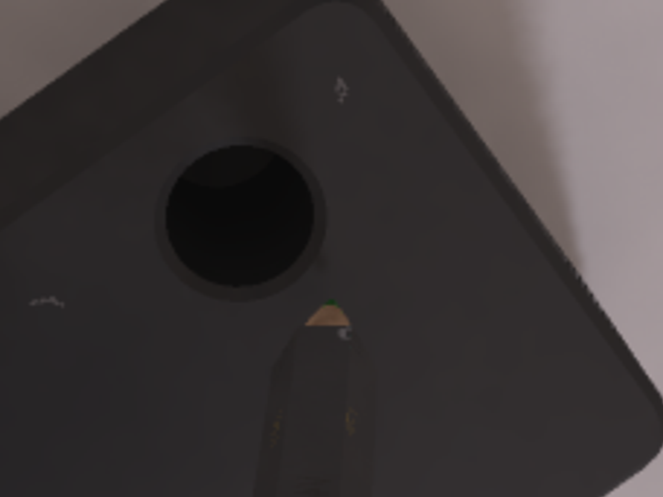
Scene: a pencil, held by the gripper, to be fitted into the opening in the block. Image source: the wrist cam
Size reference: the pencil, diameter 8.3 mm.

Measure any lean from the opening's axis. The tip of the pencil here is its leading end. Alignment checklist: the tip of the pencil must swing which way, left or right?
left

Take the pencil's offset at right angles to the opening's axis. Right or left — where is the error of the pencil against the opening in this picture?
Right

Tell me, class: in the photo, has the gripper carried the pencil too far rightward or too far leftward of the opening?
It has carried it too far rightward.

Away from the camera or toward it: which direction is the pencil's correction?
Toward the camera.

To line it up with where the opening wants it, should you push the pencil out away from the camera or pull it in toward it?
Pull in

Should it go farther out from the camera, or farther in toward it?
Farther in toward the camera, 8.8 mm.
